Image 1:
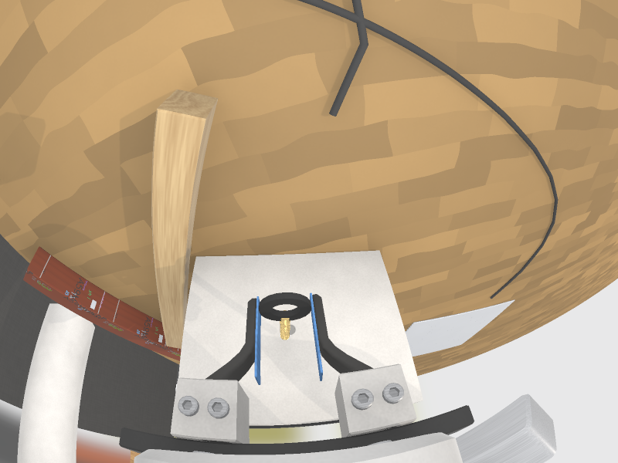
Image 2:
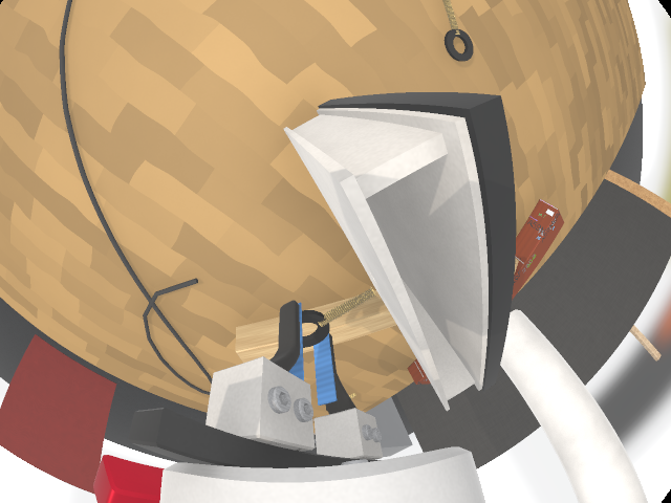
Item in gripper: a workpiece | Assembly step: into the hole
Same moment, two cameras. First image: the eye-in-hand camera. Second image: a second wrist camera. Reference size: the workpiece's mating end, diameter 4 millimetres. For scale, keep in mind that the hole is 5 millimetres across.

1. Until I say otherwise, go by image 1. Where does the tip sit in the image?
(284, 336)
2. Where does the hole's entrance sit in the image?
(289, 329)
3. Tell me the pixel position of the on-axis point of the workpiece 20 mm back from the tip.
(285, 317)
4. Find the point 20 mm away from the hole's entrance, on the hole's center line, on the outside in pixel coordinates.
(289, 309)
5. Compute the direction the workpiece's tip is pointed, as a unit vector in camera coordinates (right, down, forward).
[-0.08, 0.68, 0.73]
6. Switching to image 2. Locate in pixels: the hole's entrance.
(372, 277)
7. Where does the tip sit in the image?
(374, 291)
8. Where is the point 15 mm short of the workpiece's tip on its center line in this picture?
(336, 312)
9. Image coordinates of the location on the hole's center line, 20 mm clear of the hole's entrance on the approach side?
(324, 305)
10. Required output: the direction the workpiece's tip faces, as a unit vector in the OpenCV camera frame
[0.86, -0.50, -0.04]
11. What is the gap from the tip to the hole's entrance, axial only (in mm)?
2
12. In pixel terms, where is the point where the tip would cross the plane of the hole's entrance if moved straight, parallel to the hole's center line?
(379, 288)
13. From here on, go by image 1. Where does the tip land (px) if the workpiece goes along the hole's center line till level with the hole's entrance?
(285, 337)
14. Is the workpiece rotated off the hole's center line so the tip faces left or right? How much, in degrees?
1 deg left
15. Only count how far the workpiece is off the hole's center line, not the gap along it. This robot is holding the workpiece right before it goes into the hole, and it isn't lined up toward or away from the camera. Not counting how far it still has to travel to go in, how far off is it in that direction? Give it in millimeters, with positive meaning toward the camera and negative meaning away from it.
+4 mm
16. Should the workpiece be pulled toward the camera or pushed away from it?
pushed
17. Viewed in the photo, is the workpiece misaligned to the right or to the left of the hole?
Left
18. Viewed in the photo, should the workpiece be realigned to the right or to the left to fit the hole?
Right
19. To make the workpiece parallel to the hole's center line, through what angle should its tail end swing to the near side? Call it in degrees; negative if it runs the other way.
-1
